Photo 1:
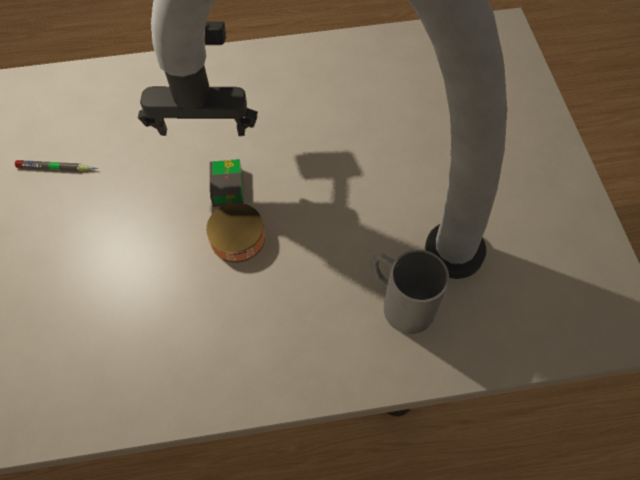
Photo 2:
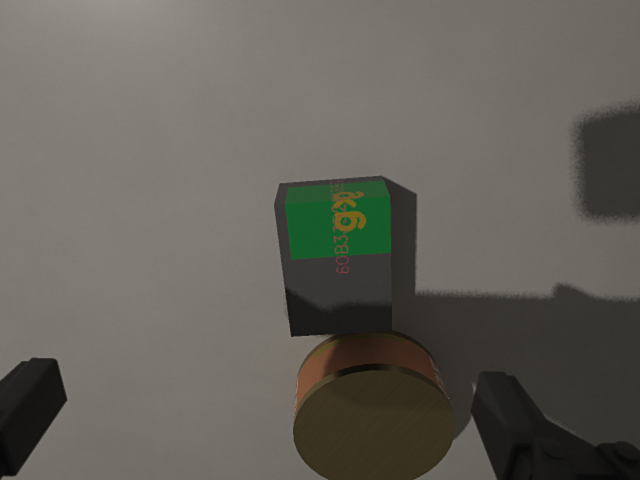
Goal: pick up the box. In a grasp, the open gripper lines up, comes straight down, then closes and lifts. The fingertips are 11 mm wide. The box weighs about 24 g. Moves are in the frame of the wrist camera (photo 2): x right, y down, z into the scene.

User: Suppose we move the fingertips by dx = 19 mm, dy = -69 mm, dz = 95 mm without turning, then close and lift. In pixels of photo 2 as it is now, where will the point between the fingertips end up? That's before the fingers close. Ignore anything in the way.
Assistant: [333, 171]

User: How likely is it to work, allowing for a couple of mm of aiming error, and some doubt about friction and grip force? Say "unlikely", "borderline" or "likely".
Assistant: unlikely

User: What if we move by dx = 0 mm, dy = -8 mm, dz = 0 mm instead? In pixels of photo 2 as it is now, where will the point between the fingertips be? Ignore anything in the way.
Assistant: [270, 355]

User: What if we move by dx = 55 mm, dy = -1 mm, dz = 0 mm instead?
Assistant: [485, 379]

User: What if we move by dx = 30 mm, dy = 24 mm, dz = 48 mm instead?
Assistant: [366, 410]

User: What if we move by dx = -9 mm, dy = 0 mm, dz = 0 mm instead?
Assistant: [233, 385]
